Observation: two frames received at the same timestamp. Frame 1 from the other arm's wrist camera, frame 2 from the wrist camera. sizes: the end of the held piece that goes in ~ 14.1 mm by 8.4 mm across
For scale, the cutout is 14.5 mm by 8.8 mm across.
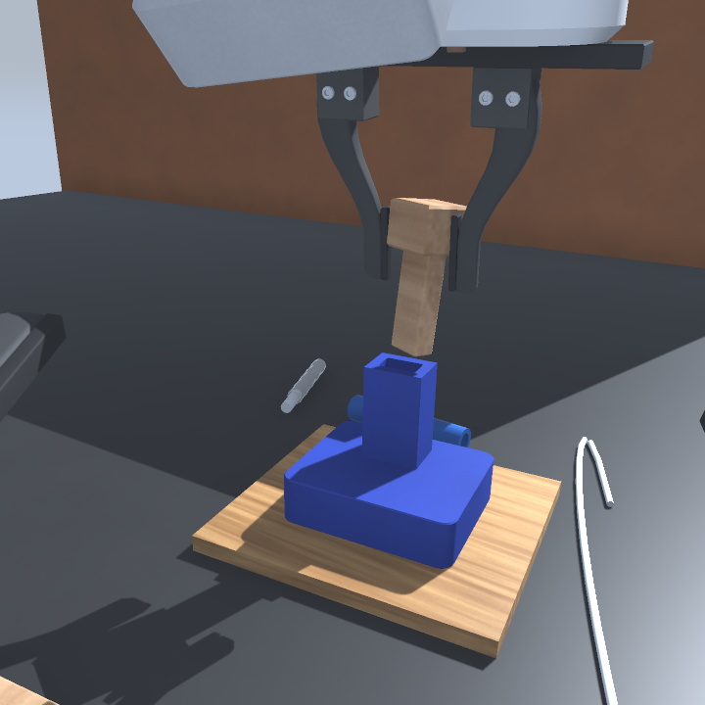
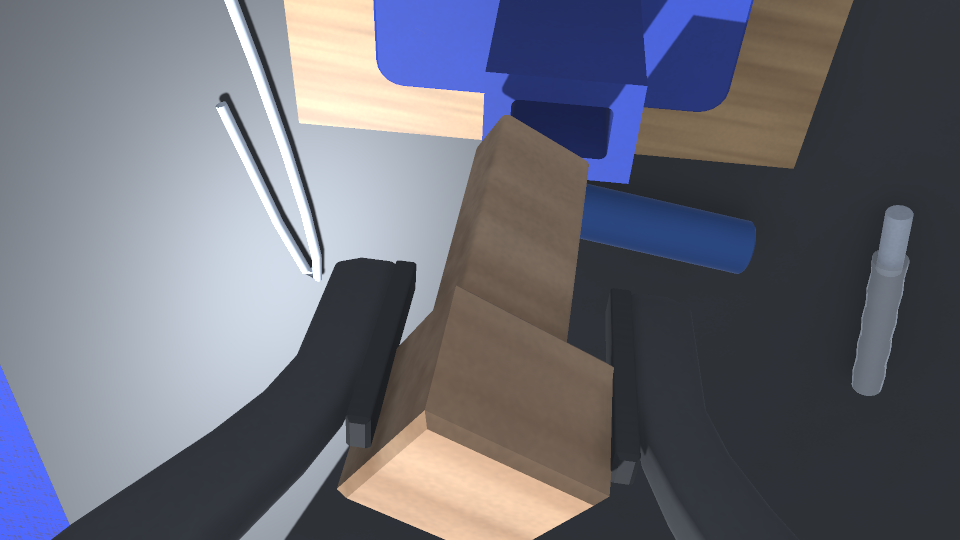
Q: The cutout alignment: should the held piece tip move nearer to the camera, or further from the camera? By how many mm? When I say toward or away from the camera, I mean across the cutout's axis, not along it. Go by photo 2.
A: 0.3 mm nearer
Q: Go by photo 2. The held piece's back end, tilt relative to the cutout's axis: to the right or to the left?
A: Left
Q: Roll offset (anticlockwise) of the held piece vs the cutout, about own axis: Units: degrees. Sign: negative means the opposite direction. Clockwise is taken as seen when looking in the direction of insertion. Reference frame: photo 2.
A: -29
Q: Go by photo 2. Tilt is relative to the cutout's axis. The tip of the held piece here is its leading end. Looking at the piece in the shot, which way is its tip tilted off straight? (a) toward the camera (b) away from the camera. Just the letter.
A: a
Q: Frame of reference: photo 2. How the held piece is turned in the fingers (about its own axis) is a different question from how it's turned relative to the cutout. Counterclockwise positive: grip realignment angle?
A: +27°
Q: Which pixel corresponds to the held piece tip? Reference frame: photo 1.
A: (411, 350)
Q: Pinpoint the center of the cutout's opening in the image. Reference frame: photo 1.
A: (401, 364)
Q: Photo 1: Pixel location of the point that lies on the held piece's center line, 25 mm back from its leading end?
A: (420, 282)
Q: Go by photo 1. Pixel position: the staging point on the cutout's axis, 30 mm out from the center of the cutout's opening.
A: (404, 285)
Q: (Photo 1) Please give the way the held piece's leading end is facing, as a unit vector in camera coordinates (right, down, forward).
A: [-0.11, 0.95, 0.31]
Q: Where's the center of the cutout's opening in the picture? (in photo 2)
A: (559, 130)
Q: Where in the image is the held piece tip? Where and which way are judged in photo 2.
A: (532, 155)
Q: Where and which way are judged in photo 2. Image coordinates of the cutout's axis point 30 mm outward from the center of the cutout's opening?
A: (550, 269)
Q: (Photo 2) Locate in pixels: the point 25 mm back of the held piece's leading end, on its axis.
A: (506, 287)
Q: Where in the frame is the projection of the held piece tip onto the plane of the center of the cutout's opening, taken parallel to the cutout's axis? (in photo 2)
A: (535, 130)
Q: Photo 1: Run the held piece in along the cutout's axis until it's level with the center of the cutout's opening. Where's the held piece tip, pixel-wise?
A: (410, 366)
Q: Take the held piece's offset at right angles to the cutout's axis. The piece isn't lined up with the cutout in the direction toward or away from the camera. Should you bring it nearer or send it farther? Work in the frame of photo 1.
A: Farther
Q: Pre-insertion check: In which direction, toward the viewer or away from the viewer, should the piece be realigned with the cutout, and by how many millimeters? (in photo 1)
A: Away from the viewer, 0.9 mm
